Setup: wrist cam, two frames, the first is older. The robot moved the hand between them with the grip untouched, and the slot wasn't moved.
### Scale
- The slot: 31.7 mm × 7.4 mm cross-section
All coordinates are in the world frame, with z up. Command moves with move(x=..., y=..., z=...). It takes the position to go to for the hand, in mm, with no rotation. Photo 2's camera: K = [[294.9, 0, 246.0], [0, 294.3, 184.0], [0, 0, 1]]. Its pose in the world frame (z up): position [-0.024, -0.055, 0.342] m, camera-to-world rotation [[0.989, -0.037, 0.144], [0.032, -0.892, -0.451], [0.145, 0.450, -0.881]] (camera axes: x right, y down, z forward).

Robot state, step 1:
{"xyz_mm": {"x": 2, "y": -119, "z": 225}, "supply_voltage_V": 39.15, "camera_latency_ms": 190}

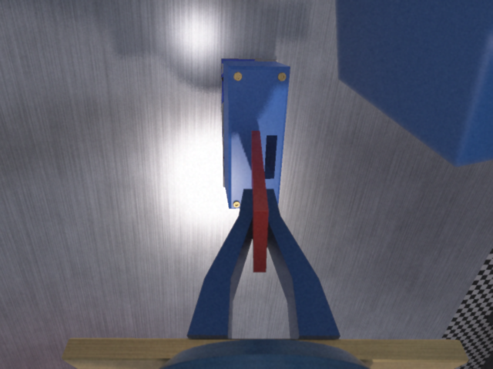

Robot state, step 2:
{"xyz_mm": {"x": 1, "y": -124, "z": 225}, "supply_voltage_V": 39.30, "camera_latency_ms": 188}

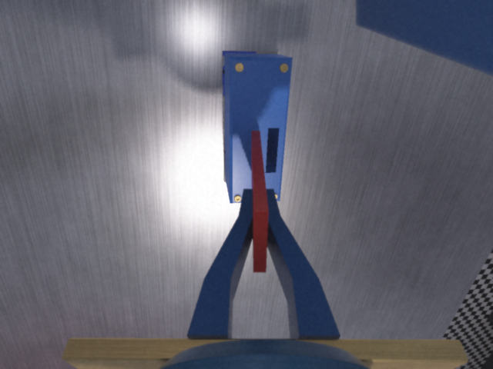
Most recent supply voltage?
39.30 V
